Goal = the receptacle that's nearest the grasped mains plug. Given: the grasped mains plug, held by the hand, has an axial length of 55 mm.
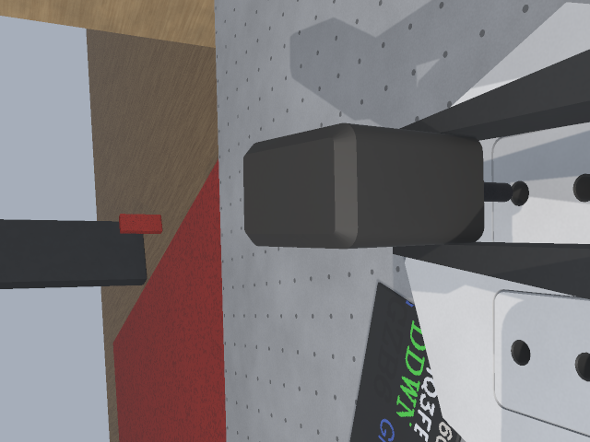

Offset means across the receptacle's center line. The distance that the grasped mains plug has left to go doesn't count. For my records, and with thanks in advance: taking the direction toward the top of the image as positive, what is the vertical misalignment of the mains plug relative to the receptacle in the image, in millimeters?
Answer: -1.8 mm
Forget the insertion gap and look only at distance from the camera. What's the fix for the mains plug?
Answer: Move it toward the camera.
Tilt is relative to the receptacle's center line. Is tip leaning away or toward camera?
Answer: away
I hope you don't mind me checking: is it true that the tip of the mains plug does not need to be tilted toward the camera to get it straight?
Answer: No
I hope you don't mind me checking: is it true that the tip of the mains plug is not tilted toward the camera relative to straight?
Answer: Yes
